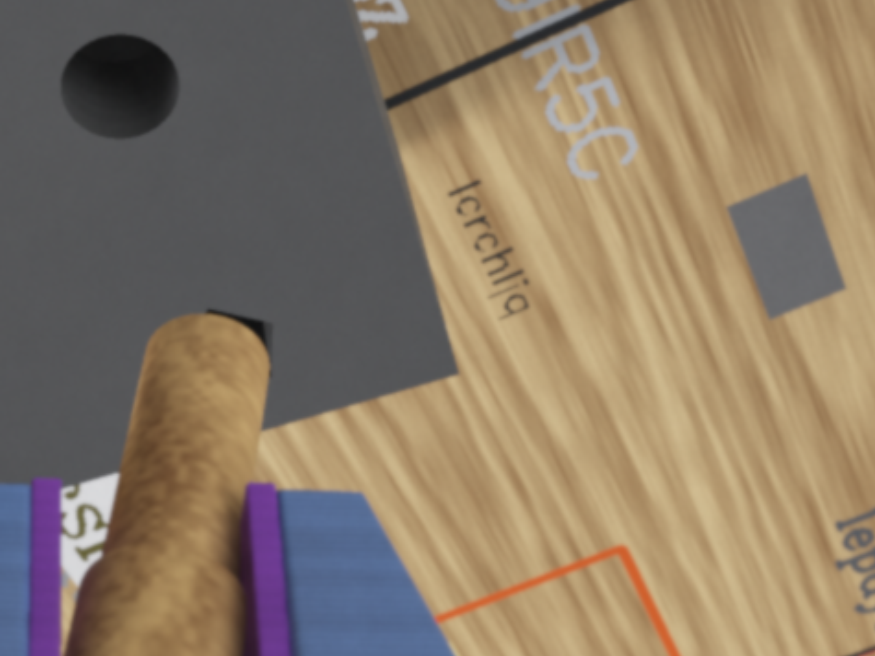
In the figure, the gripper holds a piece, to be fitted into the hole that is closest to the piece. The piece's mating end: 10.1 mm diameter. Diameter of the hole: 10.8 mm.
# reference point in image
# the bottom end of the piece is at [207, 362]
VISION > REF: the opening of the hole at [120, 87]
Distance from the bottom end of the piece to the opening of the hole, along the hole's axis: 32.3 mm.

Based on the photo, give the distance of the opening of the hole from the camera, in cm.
18.3 cm
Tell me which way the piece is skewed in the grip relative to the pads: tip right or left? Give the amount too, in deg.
Right, 10°
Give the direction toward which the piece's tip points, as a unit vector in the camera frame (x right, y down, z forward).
[0.11, -0.67, 0.73]
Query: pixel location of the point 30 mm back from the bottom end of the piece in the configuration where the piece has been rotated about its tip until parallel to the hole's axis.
[238, 630]
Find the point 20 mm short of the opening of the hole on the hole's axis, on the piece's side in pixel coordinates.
[129, 211]
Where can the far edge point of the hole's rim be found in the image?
[125, 138]
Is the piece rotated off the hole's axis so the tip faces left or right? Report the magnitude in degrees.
Right, 11°
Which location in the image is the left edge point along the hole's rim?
[60, 93]
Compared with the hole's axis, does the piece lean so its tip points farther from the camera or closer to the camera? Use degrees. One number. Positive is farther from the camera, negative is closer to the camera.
-1
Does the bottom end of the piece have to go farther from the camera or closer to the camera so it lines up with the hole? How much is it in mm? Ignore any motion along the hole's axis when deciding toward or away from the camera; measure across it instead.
Closer, 7.0 mm
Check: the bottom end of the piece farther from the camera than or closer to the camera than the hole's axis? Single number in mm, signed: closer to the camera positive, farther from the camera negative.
-7.0
